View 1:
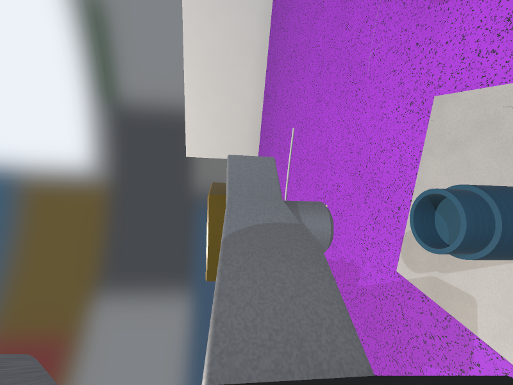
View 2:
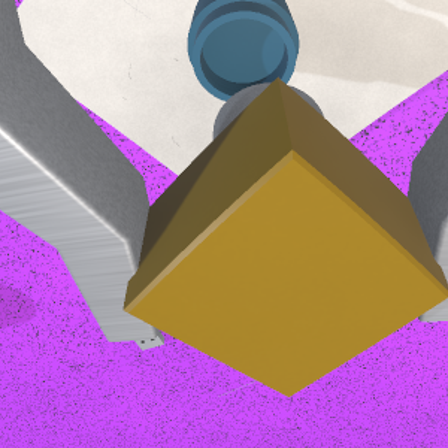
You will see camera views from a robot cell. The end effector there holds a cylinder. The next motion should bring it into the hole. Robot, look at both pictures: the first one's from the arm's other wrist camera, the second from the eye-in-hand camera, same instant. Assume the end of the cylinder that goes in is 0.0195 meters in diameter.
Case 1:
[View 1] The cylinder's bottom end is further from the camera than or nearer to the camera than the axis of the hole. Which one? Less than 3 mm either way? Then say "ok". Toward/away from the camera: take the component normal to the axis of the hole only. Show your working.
View 1: tip at (324, 227), hole at (434, 220)
View 2: tip at (269, 129), hole at (244, 59)
Let g be the gap along the axis, d the offset away from view 1's camera, and s the offset downward in view 1
s ≈ 3.4 mm
In view 1 it looks 33.4 mm out along the axis: 0.73 g + 0.69 d - 0.01 s = 33.4
In view 2 it looks 3.6 mm across the axis (right is positive): 0.87 d + 0.49 s = 3.6
Solving: g = 43.7 mm, d = 2.2 mm
Final answer: ok
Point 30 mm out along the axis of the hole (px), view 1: (362, 219)
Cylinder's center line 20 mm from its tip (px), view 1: (272, 226)
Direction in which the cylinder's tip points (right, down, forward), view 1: [0.99, 0.03, 0.12]
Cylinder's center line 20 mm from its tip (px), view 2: (277, 190)
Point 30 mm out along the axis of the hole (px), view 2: (247, 107)
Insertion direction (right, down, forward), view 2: [-0.03, -0.78, 0.62]
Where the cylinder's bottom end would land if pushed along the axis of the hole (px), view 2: (258, 51)
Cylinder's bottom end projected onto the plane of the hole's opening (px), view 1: (430, 229)
